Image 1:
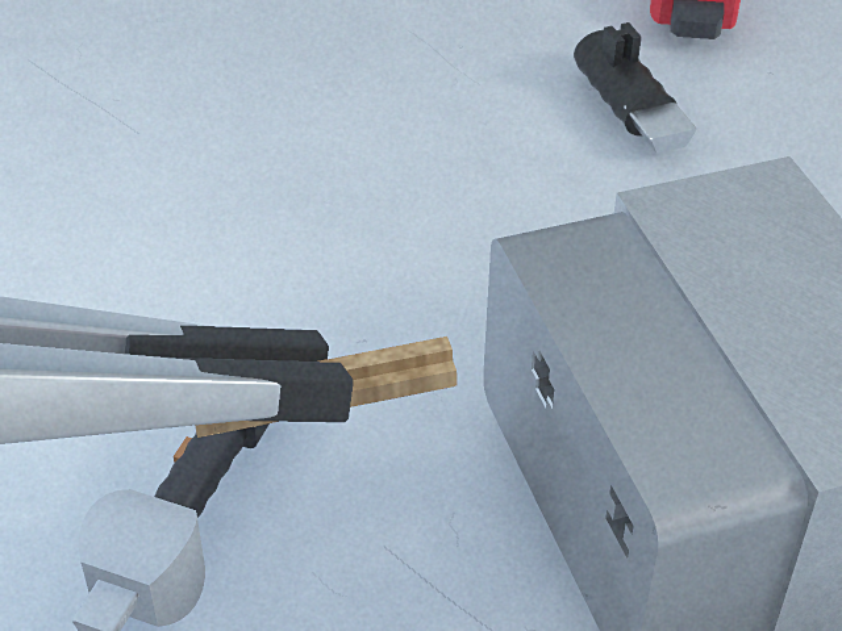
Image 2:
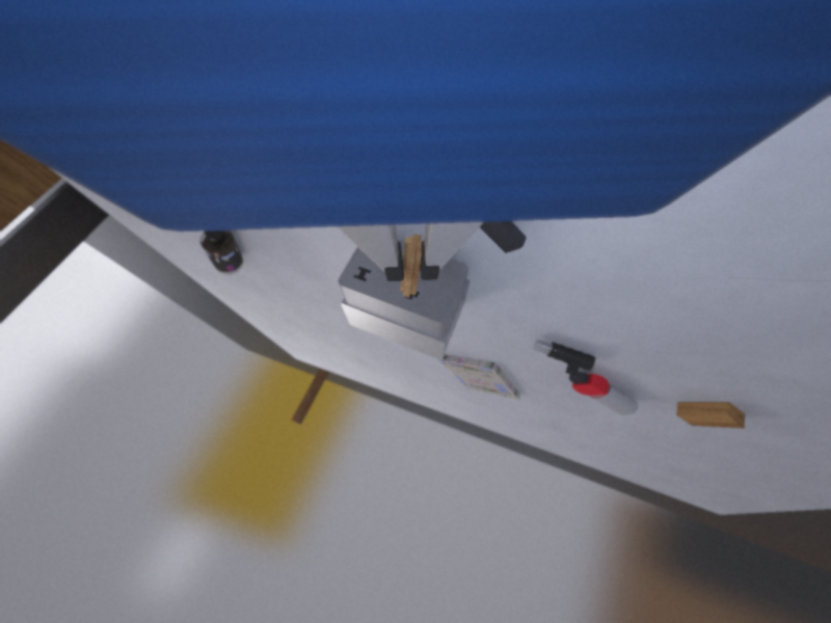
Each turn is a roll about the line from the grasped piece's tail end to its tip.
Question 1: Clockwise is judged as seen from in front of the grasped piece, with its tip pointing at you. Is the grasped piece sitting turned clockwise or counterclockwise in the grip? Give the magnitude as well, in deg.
20 deg counterclockwise
